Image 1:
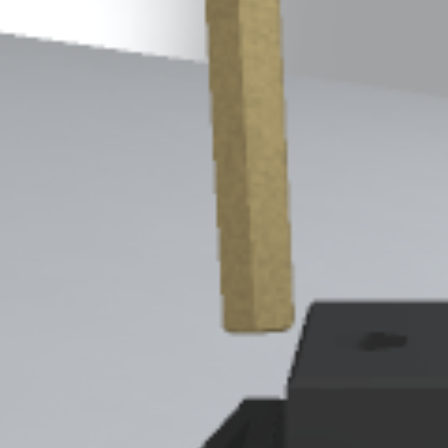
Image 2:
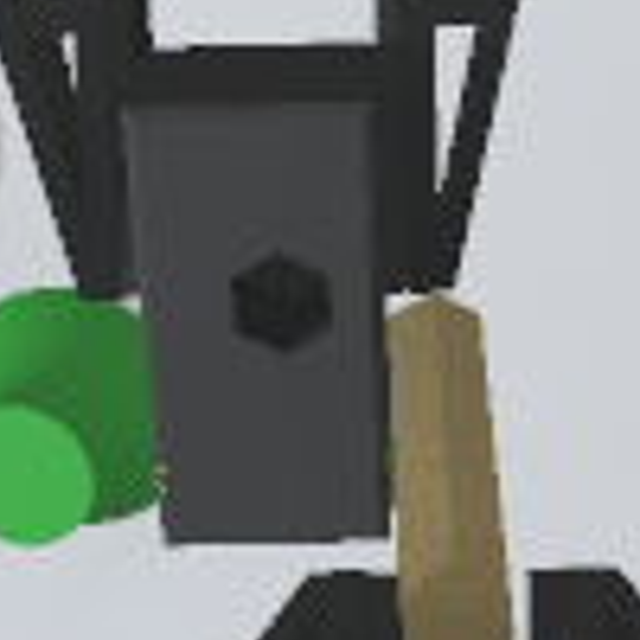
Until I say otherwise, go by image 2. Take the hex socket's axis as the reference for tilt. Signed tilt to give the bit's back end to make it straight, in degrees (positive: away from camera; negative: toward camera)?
-6°

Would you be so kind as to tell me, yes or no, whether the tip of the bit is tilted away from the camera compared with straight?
No

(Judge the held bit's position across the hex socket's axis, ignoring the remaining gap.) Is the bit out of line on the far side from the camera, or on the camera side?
On the far side from the camera, 1.4 mm.

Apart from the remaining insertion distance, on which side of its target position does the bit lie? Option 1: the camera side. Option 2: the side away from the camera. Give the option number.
2

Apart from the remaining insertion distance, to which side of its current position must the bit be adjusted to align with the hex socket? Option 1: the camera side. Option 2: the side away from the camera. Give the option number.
1

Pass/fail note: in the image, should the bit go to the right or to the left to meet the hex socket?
To the left

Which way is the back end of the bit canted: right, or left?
It's canted right.
